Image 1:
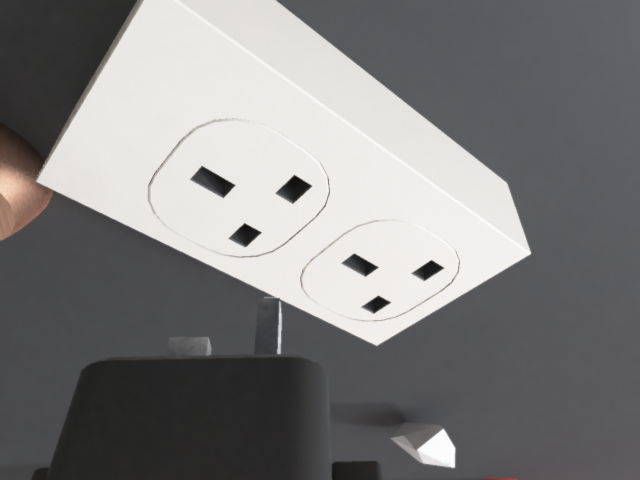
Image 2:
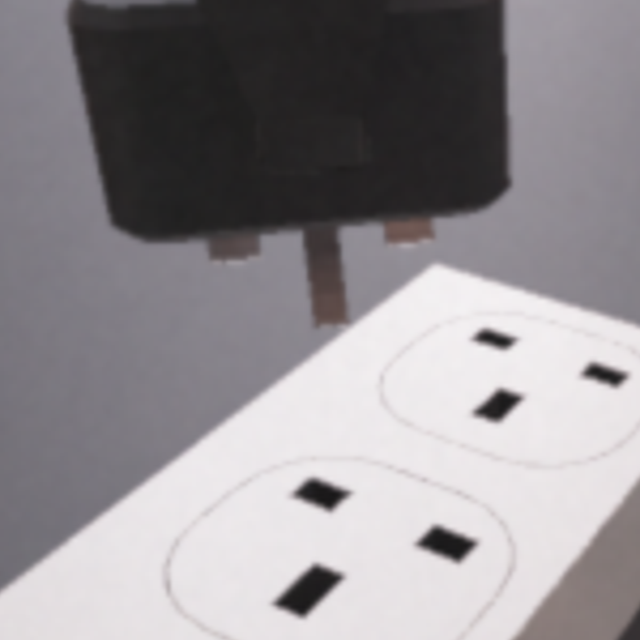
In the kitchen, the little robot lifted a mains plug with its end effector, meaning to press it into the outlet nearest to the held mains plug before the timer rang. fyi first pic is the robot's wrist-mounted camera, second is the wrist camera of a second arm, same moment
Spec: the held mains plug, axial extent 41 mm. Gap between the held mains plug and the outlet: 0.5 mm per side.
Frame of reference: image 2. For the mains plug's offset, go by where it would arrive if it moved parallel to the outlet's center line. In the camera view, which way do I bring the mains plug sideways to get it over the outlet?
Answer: To the left
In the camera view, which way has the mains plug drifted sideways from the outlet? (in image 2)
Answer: To the right
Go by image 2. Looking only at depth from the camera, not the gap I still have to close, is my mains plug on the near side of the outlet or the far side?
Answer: It's on the far side.
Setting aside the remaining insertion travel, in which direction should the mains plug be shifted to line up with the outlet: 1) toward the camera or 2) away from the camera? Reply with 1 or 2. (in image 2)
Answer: 1
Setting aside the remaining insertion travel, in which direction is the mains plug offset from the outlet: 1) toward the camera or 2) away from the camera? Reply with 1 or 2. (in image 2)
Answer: 2
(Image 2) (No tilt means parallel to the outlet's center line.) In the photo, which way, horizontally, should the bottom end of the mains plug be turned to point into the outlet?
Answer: Left
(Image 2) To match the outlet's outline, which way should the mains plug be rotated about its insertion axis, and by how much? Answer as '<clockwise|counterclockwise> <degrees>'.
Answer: clockwise 40
